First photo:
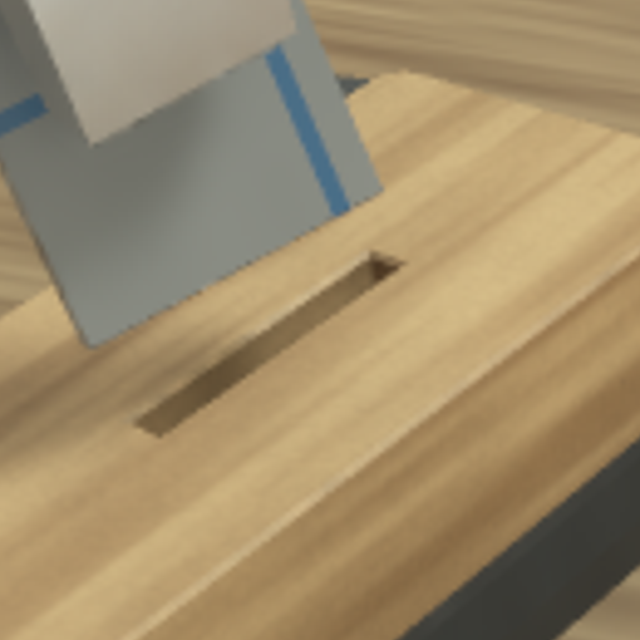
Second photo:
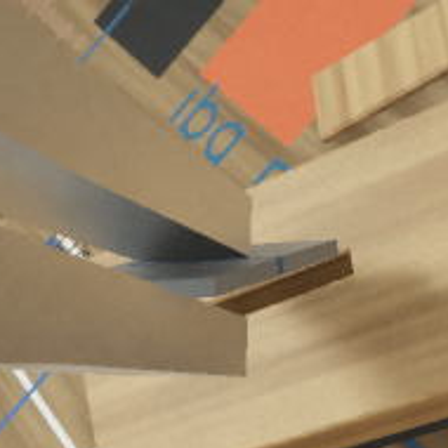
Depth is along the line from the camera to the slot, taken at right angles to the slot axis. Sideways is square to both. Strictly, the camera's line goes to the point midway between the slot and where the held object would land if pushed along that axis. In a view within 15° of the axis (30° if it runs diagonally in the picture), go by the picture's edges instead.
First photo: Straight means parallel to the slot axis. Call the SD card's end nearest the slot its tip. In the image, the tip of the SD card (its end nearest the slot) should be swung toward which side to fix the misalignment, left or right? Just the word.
left
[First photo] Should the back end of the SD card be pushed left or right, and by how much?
Right, 12°
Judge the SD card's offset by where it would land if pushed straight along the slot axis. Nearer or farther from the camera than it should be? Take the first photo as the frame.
nearer
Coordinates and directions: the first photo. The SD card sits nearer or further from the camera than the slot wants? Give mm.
Nearer, 4.3 mm.
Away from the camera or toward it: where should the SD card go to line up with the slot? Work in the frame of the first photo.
Away from it
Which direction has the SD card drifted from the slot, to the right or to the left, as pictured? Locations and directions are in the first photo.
It has drifted to the left.
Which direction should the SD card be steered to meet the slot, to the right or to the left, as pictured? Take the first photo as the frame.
It should be steered to the right.
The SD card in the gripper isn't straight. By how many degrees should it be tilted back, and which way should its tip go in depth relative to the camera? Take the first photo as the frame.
17°, tip away from the camera
